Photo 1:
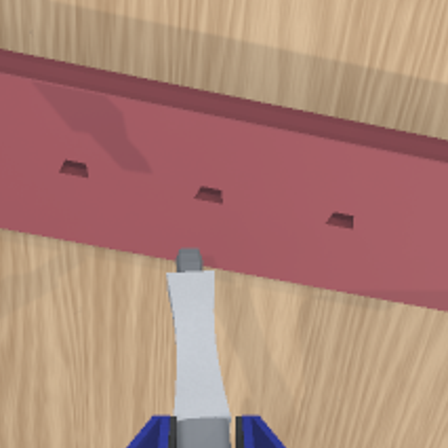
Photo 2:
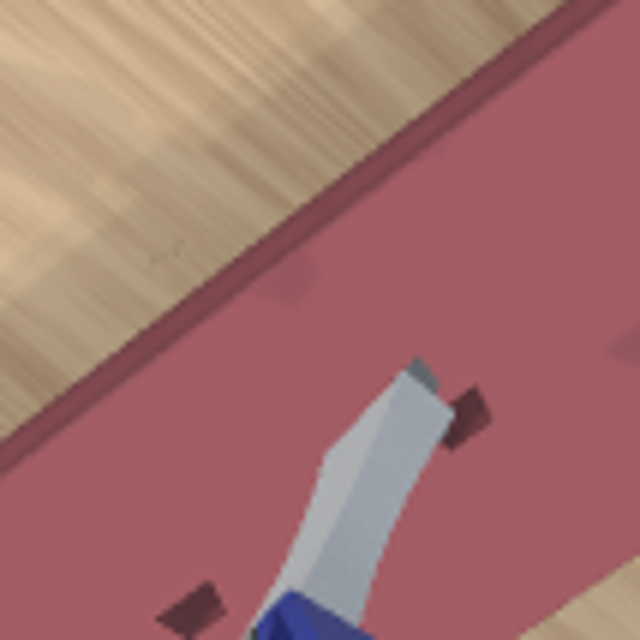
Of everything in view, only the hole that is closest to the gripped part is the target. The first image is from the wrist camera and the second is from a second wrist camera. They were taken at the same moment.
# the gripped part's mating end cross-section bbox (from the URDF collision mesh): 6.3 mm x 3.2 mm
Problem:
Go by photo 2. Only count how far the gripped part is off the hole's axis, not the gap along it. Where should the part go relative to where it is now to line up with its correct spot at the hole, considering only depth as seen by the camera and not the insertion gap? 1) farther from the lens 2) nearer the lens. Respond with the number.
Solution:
1
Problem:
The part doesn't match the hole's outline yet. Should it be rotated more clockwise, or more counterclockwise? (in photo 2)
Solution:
It should be rotated more clockwise.
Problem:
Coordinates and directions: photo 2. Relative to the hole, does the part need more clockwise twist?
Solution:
Yes.
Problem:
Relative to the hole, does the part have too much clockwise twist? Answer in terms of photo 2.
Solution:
No.
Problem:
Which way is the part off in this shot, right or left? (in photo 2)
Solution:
It's off to the left.
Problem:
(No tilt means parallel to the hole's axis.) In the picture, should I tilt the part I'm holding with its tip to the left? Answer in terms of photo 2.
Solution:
Yes
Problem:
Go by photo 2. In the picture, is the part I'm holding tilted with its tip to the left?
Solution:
No
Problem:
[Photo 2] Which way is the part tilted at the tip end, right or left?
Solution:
Right
